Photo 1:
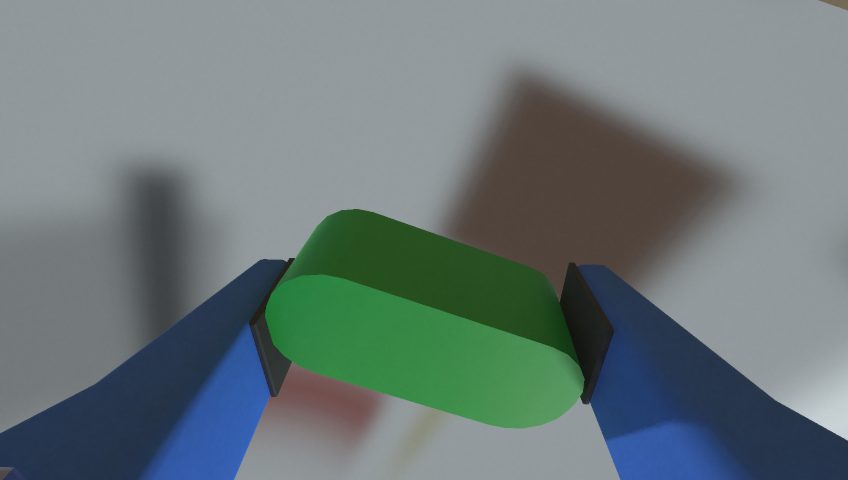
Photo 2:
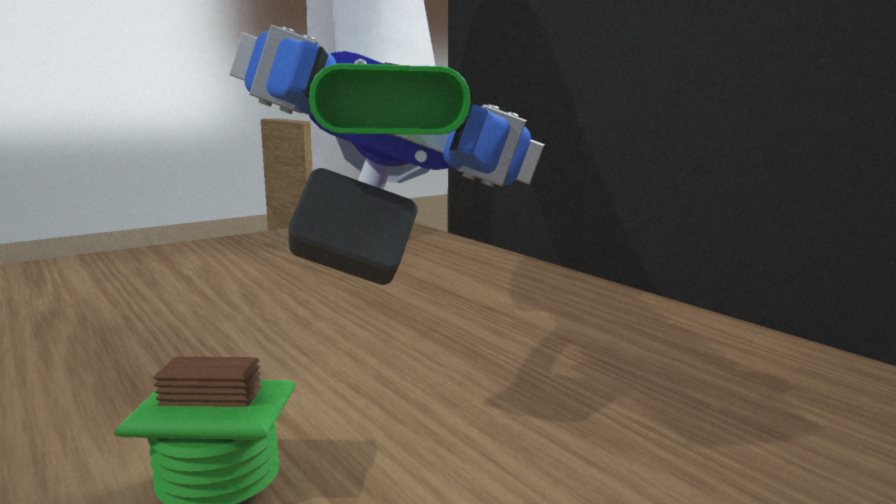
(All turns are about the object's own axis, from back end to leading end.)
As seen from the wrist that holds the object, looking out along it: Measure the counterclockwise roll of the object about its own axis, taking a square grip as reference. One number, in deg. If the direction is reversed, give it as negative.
-19
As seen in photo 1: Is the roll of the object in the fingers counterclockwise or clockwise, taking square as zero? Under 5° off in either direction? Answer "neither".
clockwise
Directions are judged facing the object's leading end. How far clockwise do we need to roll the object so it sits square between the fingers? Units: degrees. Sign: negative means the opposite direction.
19
